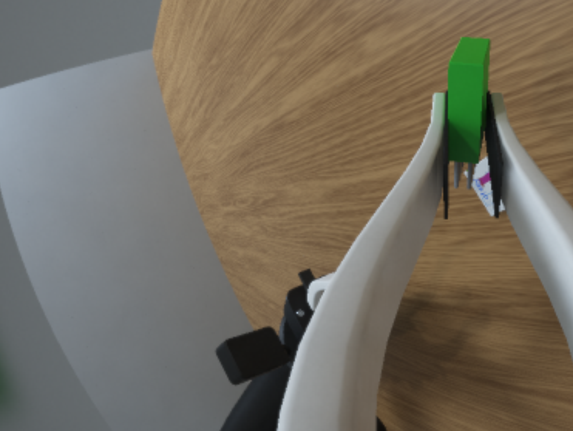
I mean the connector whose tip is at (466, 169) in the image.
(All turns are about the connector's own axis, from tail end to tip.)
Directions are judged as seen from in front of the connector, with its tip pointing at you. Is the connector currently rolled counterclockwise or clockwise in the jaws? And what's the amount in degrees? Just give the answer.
counterclockwise, 9°
